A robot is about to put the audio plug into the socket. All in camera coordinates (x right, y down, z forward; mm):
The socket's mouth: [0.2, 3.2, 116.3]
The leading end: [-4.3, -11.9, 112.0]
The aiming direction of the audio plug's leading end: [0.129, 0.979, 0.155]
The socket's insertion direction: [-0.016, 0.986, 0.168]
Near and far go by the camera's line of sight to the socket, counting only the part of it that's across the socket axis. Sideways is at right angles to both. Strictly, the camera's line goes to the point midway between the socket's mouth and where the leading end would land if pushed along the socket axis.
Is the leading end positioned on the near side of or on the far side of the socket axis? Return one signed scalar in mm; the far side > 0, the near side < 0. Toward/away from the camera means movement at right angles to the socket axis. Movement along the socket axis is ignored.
-1.6
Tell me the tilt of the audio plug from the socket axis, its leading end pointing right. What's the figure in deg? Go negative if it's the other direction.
8
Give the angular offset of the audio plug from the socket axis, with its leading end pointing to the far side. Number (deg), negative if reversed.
-1
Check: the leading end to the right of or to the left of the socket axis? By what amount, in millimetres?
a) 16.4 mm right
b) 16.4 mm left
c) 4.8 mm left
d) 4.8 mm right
c
